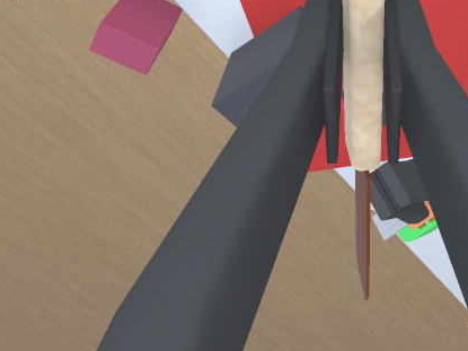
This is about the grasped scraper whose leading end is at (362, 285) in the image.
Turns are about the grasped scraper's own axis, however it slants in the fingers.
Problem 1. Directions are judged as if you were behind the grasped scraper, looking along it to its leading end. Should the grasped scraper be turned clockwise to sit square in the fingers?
yes
